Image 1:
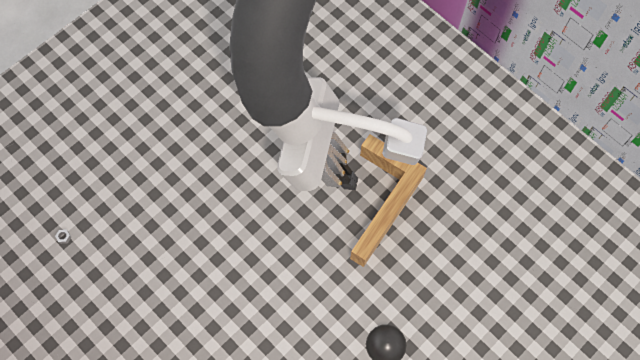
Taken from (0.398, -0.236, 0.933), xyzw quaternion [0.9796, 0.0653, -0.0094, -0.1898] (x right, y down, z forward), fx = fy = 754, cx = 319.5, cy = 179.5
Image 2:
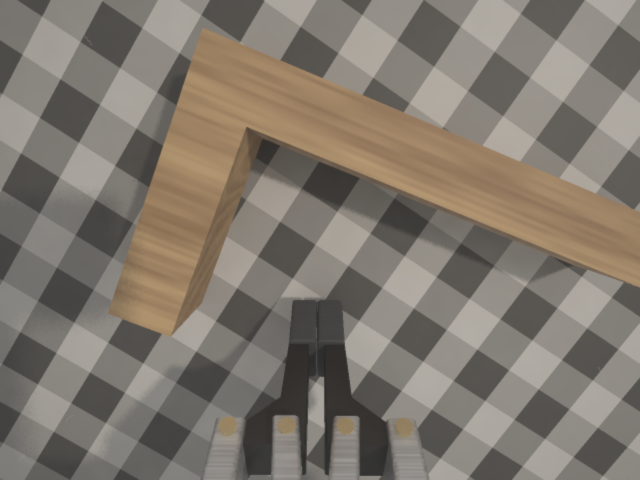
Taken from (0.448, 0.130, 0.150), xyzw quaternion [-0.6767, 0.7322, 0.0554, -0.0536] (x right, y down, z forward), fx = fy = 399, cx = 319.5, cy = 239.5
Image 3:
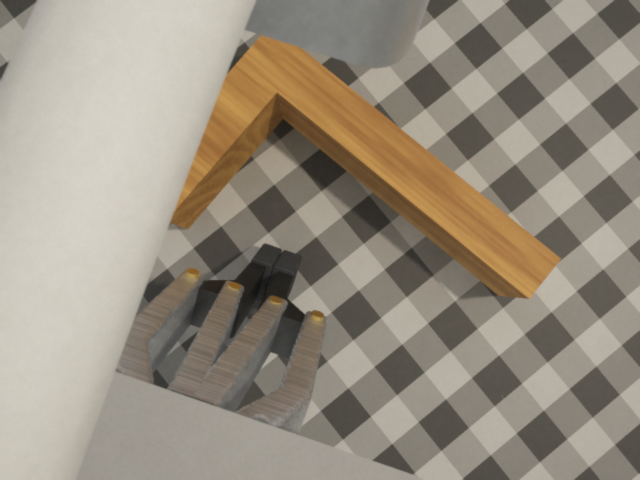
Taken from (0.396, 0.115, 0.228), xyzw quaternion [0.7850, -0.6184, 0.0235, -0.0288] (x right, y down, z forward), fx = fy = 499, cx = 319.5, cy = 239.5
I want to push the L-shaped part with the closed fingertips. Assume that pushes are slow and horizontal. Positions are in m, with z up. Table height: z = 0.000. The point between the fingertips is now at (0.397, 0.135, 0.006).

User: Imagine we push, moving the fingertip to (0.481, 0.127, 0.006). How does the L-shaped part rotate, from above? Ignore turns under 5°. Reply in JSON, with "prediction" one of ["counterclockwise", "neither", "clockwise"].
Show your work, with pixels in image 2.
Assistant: The push goes from (317, 317) to (318, 82).
In image 2, it goes mostly up.
The center of mass is at (347, 182).
The push's line passes left of the center of mass.
Pushing up, left of the center of mass, turns it clockwise.
Answer: {"prediction": "clockwise"}
